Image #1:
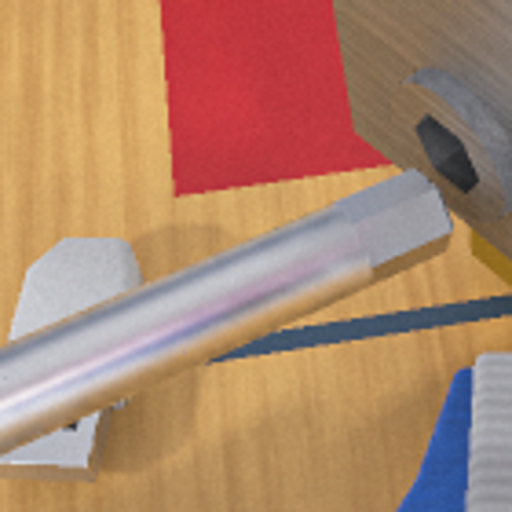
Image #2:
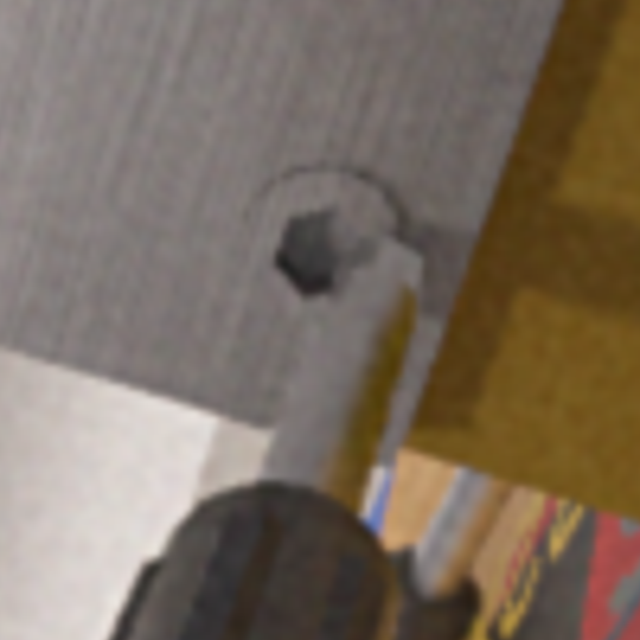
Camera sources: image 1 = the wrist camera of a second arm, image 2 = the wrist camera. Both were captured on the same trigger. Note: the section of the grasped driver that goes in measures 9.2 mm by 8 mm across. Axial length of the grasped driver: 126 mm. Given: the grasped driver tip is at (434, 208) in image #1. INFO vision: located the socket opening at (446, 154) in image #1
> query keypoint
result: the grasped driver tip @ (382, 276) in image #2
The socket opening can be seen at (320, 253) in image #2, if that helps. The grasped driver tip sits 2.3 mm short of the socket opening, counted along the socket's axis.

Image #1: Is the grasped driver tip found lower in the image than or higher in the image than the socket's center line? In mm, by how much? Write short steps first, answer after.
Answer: Tip at (434, 208), socket at (446, 154)
Gap along the axis ≈ 2.3 mm
Pushed straight in, it lands at (451, 195)
Its miss has a component of 35.6 px down in the image
Scale that way ≈ 10.01 px/mm
Offset = 35.6 / 10.01 = 3.6 mm
Answer: 3.6 mm lower
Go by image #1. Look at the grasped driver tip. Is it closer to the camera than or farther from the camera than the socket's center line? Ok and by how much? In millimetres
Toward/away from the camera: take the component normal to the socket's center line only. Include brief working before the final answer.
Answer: Tip at (434, 208), socket at (446, 154)
Gap along the axis ≈ 2.3 mm
Pushed straight in, it lands at (451, 195)
Its miss has a component of 20.9 px farther from the camera
Scale that way ≈ 3.93 px/mm
Offset = 20.9 / 3.93 = 5.3 mm
Answer: 5.3 mm farther
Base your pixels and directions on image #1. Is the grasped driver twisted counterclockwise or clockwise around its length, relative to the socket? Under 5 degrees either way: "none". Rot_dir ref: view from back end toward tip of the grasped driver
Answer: counterclockwise
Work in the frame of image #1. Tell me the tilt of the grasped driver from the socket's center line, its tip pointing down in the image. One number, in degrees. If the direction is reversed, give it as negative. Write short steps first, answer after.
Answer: Tip at (434, 208)
30 mm back along its center line: (163, 328)
If it were straight, that would be at (200, 383)
The difference has a component of 66.5 px up in the image
At about 10.64 px/mm, that's 66.5 / 10.64 = 6.2 mm
Its back end leans asin(6.2 / 30) = 12° that way, so its tip points down in the image
Answer: 12
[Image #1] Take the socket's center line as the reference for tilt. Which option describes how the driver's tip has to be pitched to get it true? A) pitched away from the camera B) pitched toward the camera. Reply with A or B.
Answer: A
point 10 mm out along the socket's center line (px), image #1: (370, 210)
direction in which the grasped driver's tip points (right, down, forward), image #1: [0.83, -0.42, 0.37]
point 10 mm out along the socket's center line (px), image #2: (321, 272)
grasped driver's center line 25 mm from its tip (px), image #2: (350, 371)
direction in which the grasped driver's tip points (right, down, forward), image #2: [0.22, -0.51, 0.83]
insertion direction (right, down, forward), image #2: [0.08, -0.37, 0.92]
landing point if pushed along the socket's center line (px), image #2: (381, 271)
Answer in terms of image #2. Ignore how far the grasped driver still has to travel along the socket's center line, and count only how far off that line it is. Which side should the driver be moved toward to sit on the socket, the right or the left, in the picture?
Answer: left
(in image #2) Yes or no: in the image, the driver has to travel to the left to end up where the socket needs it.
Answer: Yes
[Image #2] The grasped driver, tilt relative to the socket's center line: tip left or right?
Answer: right
